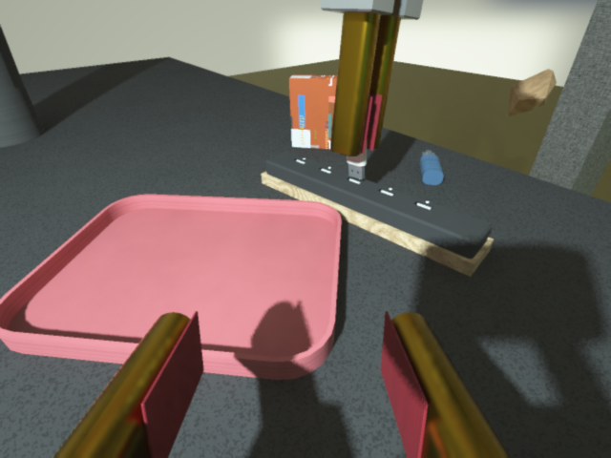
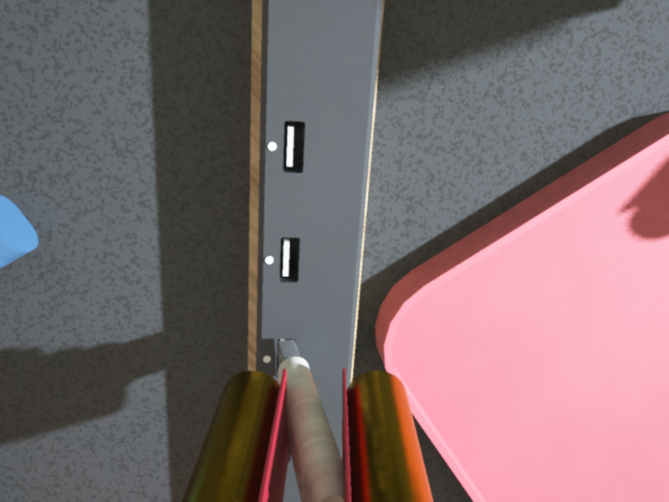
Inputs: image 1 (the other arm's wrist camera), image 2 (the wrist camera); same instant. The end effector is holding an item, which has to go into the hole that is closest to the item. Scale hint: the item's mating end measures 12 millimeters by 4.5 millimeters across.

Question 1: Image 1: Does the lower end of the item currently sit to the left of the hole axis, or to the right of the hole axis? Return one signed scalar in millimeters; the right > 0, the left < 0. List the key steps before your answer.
Tip at (356, 176), hole at (354, 180)
Gap along the axis ≈ 3.9 mm
Pushed straight in, it lands at (356, 181)
Its miss has a component of 2.2 px to the right
Scale that way ≈ 1.28 px/mm
Offset = 2.2 / 1.28 = 1.7 mm
Answer: 1.7
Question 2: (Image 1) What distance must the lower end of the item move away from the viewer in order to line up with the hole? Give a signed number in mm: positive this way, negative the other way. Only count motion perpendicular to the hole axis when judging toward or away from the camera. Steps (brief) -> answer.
Image 1: tip at (356, 176), hole at (354, 180)
Image 2: tip at (286, 359), hole at (285, 358)
Let g be the gap along the axis, d the offset away from image 1's camera, and s the offset to the right in image 1
s ≈ 1.7 mm
In image 1 it looks 2.9 mm out along the axis: 0.89 g + 0.45 d = 2.9
In image 2 it looks 0.2 mm across the axis (right is positive): -0.87 d - 0.49 s = 0.2
Solving: g = 3.9 mm, d = -1.2 mm
Answer: 1.2
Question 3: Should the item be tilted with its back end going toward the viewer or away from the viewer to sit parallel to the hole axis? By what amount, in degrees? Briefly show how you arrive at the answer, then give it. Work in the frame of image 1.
If it were straight, the item would be seen about 64° from end-on
It's seen about 58° from end-on
Its back end leans 64 - 58 = 6° toward the viewer, so its tip points away from the viewer
Answer: 6° away
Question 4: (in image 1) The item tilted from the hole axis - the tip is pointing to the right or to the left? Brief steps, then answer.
Tip at (356, 176)
10 mm back along its center line: (356, 165)
If it were straight, that would be at (357, 164)
The difference has a component of 0.9 px to the left
At about 1.32 px/mm, that's 0.9 / 1.32 = 0.7 mm
Its back end leans asin(0.7 / 10) = 4° that way, so its tip points to the right
Answer: Right
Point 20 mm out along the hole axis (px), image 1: (355, 156)
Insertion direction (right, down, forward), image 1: [0.02, 0.82, 0.57]
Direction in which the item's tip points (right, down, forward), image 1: [0.10, 0.76, 0.64]
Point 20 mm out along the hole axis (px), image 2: (287, 400)
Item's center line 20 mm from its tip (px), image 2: (298, 402)
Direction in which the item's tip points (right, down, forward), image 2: [-0.24, -0.30, 0.92]
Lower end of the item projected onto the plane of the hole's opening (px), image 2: (286, 352)
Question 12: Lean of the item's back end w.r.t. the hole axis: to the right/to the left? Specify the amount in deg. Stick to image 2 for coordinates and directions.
7° right
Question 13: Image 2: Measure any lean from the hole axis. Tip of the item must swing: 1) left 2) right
2
